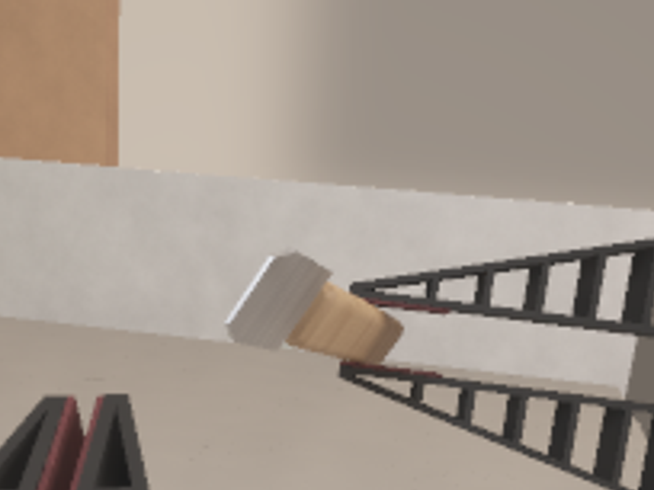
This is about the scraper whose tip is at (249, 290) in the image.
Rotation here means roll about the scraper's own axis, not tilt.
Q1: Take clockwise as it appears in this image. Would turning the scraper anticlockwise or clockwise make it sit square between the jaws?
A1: anticlockwise
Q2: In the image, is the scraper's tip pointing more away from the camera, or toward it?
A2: toward
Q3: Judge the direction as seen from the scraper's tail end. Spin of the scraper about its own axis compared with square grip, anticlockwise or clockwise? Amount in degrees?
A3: anticlockwise, 29.3°
